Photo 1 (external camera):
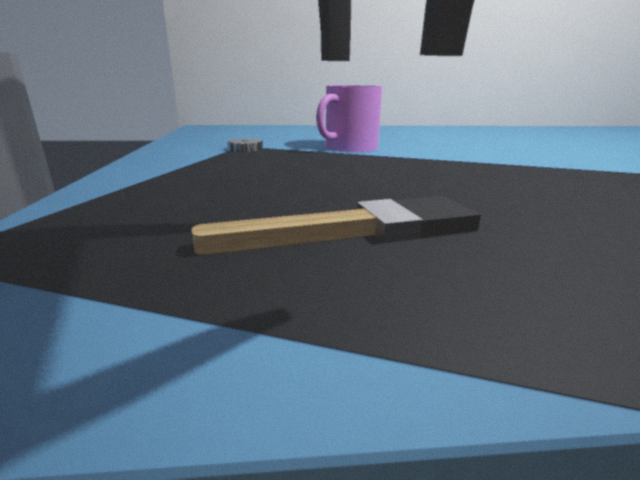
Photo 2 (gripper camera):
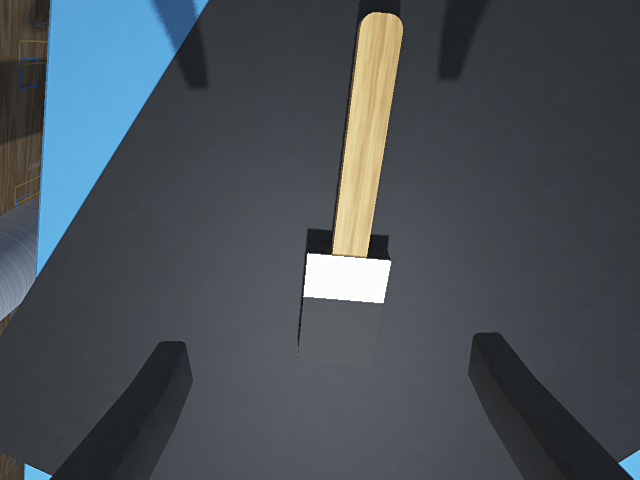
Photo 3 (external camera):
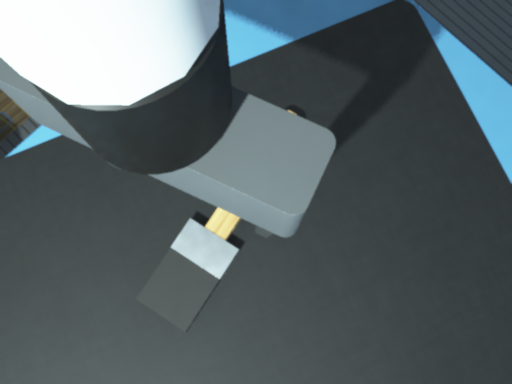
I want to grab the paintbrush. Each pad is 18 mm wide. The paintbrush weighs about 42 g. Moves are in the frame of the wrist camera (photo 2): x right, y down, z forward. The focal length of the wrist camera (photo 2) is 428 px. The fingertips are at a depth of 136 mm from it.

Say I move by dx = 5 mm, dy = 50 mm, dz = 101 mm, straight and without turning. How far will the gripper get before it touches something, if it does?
All the way
